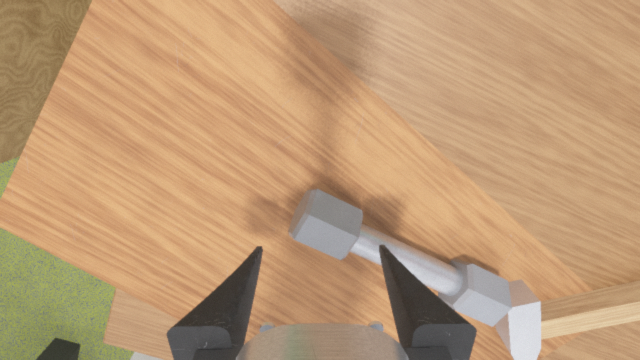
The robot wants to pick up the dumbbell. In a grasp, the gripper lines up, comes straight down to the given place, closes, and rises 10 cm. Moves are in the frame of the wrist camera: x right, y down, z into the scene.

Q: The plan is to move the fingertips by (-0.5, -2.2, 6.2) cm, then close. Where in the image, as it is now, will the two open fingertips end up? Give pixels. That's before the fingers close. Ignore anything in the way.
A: (271, 199) and (356, 199)

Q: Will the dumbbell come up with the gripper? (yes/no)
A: no

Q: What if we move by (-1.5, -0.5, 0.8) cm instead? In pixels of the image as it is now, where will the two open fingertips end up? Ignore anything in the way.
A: (239, 237) and (350, 236)

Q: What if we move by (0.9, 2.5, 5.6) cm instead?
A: (289, 266) and (376, 265)
